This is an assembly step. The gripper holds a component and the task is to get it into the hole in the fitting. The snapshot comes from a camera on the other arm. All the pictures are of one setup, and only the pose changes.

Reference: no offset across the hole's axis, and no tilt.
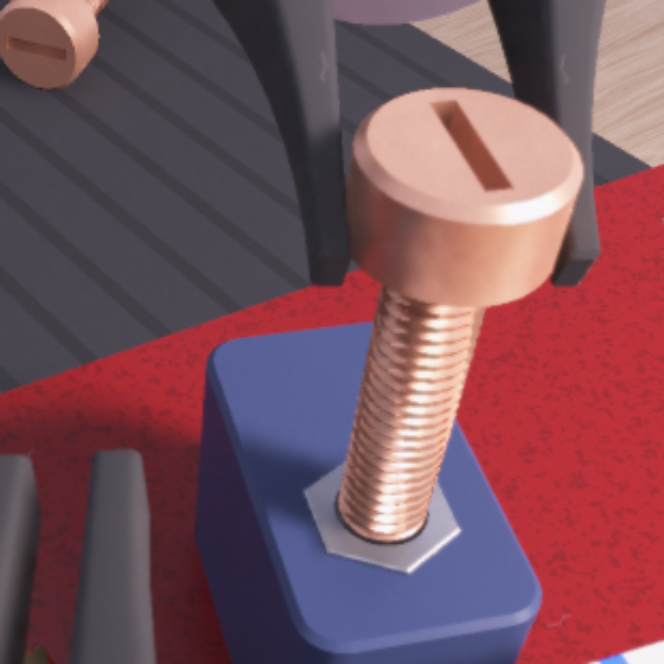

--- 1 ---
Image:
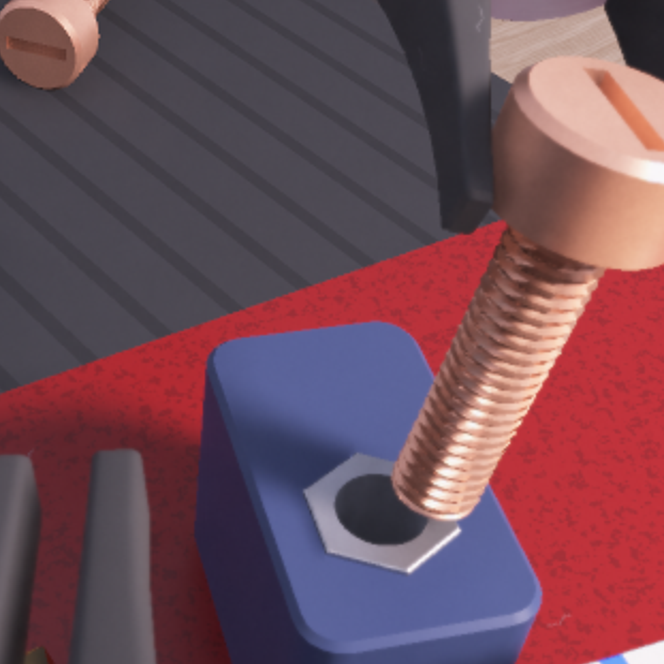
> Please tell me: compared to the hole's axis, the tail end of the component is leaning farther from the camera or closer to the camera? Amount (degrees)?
Farther, 6 degrees
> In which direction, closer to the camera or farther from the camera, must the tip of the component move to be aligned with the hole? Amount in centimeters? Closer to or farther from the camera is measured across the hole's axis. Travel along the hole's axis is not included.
Closer, 0.45 cm
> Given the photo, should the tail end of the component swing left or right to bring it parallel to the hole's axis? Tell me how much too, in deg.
Left, 8 degrees

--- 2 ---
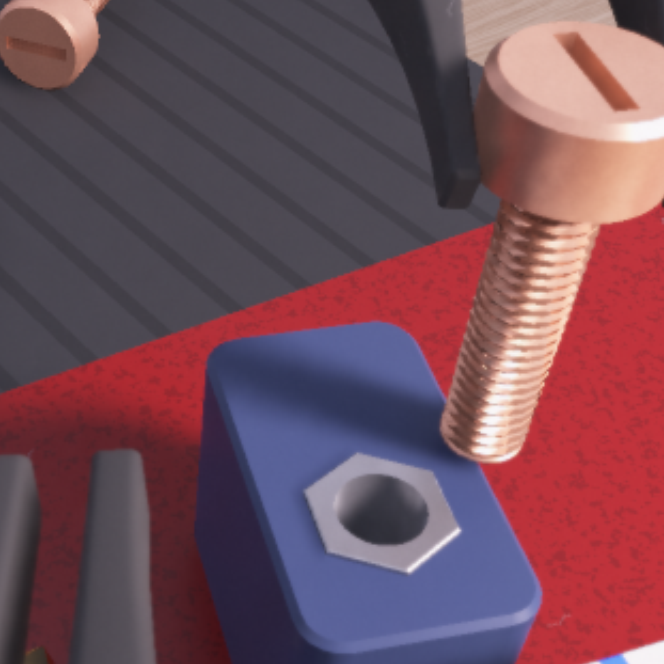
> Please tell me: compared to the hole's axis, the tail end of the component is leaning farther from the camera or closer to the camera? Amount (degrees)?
0 degrees
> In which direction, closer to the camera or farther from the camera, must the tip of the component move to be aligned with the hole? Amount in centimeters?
Closer, 2.93 cm
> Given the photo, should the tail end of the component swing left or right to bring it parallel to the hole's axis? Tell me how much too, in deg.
0 degrees
